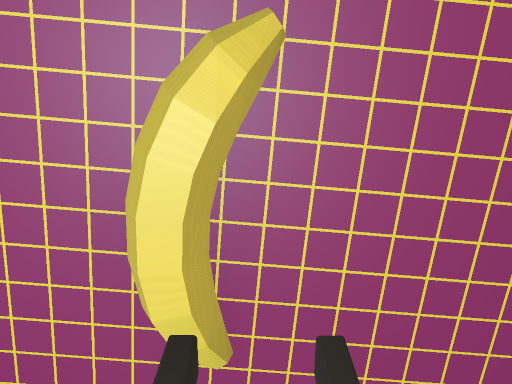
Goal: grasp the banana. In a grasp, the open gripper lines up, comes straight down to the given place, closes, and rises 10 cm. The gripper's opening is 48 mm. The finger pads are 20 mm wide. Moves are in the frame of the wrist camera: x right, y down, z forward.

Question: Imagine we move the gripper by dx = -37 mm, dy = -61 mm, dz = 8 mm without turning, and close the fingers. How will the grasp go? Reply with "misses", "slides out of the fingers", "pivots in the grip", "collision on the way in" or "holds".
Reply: holds

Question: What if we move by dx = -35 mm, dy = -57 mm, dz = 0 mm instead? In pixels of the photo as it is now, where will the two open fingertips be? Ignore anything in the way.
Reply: [113, 215] and [229, 216]

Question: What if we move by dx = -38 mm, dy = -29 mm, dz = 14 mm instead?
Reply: [119, 275] and [225, 276]

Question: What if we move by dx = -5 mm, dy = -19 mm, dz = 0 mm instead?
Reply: [187, 305] and [302, 306]

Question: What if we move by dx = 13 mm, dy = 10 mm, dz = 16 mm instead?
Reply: [231, 361] and [337, 362]
